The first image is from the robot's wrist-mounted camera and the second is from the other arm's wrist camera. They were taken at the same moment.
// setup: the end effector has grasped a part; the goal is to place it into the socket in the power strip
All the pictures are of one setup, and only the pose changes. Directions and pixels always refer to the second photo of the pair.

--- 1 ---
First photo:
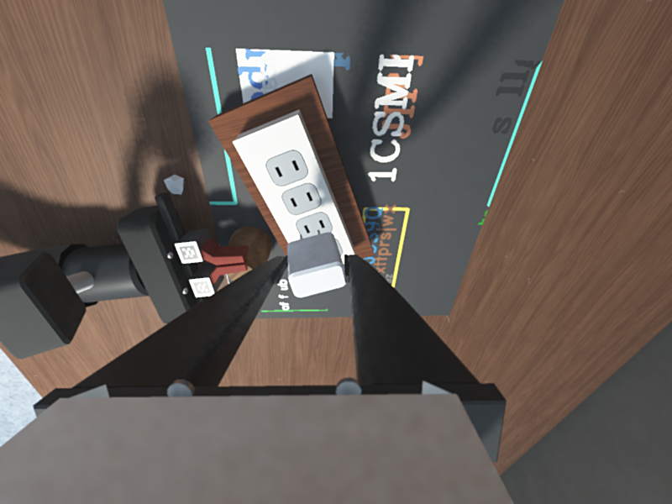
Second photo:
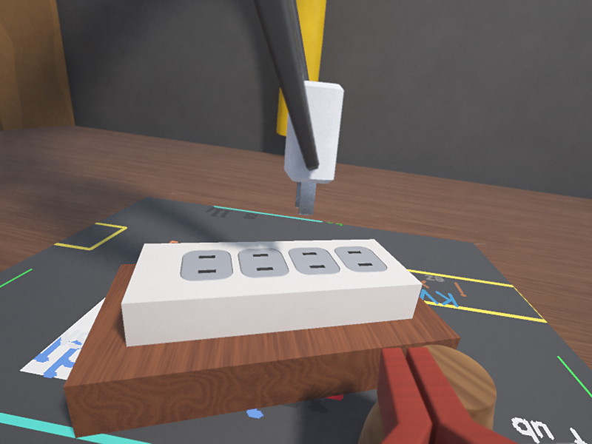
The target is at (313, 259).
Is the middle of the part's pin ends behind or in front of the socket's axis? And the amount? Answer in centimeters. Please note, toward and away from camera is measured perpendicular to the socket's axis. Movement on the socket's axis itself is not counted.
0.23 cm in front
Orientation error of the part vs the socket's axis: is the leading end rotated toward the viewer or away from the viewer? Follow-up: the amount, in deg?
6° toward
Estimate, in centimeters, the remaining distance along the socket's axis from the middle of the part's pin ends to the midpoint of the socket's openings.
2.52 cm

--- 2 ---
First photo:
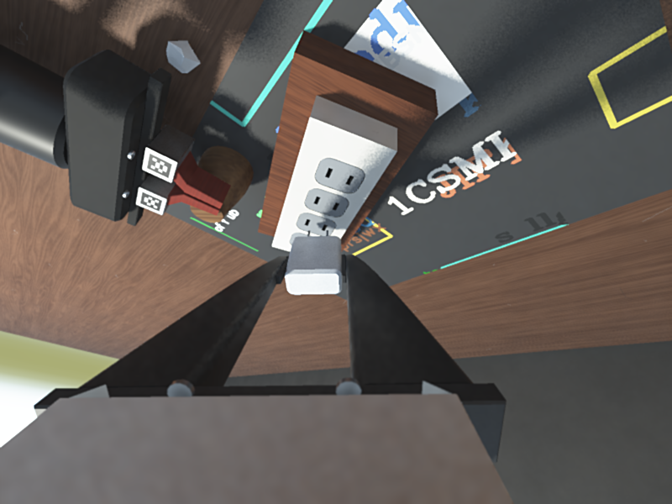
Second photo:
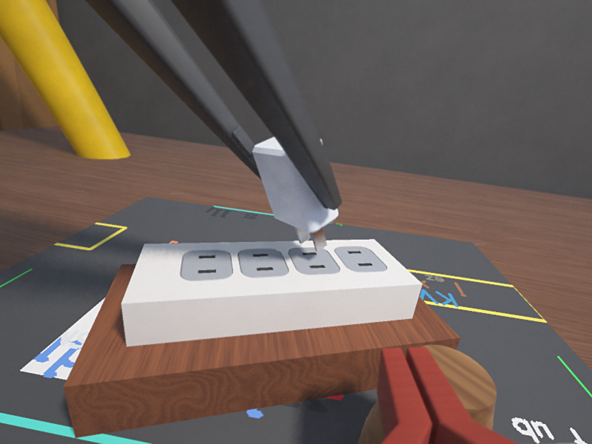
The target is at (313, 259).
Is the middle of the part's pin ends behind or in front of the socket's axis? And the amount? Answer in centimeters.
0.29 cm behind
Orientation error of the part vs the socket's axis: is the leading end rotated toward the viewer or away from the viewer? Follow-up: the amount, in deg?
9° away
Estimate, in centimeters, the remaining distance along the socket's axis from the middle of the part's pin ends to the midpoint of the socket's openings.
0.67 cm

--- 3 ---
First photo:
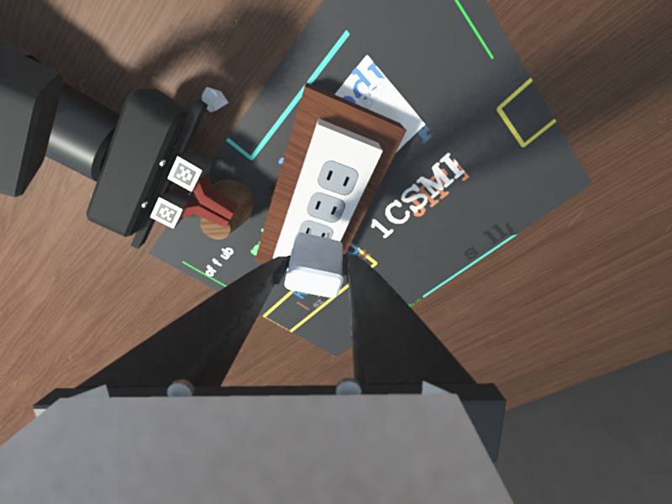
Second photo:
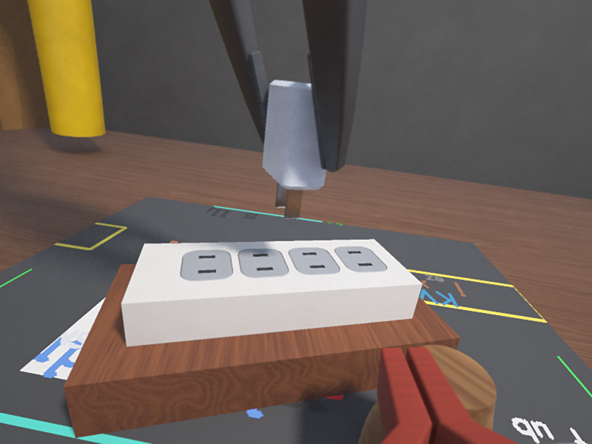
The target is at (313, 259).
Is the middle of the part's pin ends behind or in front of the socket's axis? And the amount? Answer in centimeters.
0.71 cm in front
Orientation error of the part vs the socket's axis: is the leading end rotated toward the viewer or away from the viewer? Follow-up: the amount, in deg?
1° away
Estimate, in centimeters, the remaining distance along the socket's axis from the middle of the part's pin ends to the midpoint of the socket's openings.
2.55 cm

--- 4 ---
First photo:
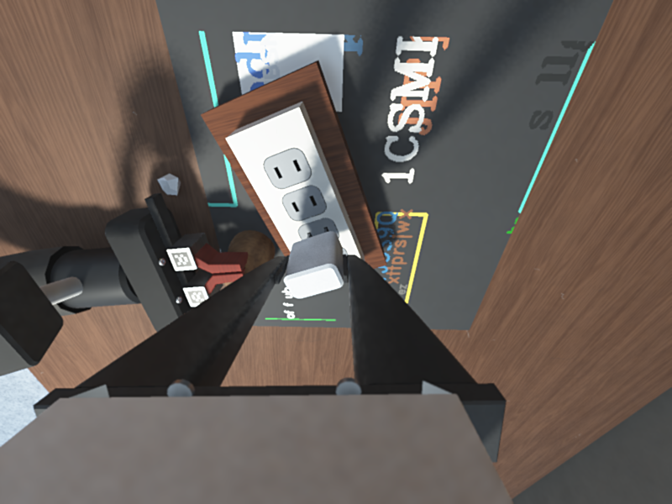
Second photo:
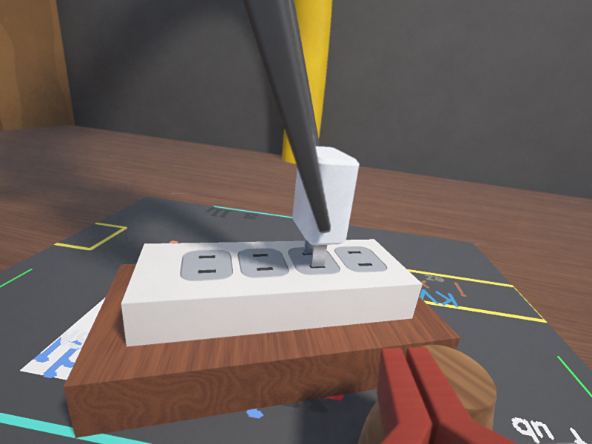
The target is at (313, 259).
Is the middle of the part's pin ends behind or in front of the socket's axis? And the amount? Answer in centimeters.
0.00 cm
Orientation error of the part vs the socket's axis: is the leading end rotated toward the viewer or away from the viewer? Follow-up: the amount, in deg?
0°
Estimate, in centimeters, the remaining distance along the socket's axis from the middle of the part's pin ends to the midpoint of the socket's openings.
0.02 cm

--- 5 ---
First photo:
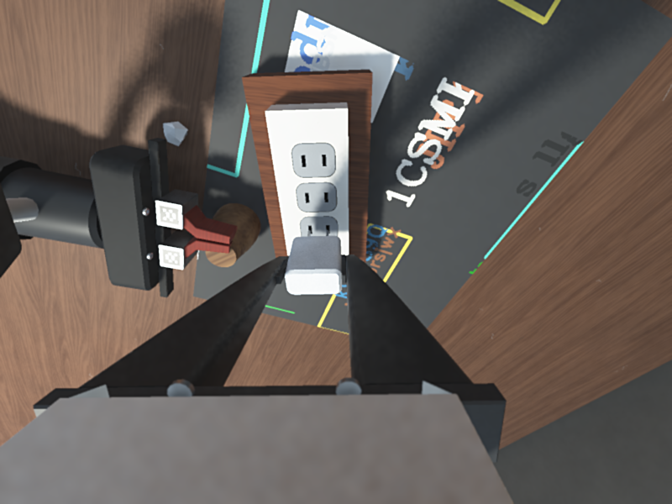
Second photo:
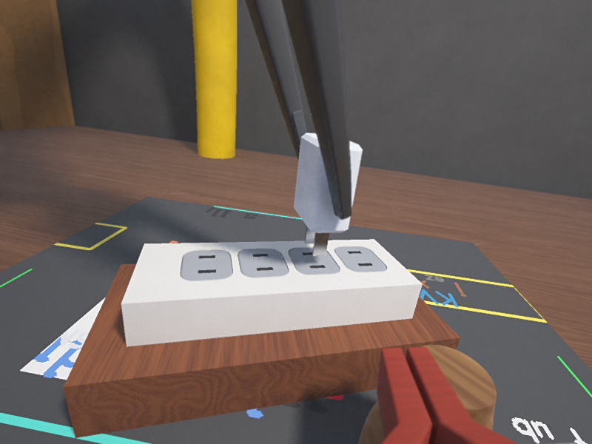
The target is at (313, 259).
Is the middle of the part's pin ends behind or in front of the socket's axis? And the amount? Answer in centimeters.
0.00 cm
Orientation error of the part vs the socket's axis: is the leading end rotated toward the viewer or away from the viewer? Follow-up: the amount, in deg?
0°
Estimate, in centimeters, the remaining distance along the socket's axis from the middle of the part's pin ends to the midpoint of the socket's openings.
0.58 cm
